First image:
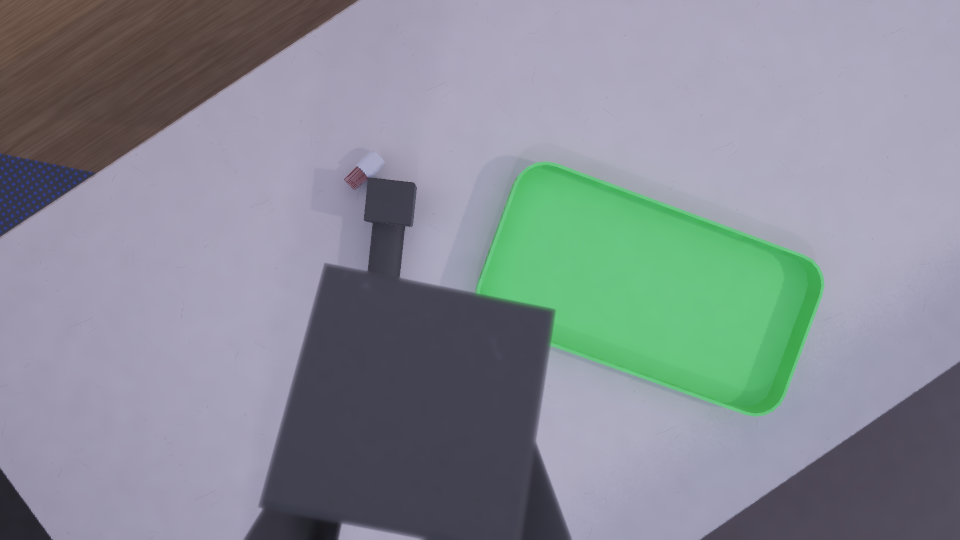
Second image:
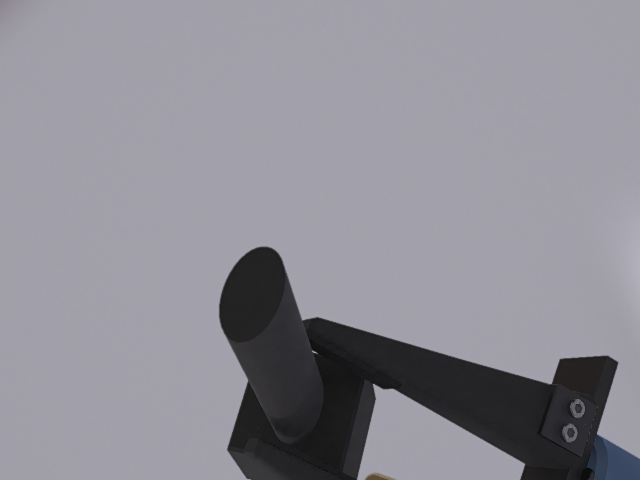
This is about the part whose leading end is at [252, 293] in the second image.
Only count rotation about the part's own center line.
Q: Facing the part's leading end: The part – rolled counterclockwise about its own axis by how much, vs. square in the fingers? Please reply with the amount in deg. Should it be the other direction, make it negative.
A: 9
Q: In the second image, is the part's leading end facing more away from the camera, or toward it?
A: toward
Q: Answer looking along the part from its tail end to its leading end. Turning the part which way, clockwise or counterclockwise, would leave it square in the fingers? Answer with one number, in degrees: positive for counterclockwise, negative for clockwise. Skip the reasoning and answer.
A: 9
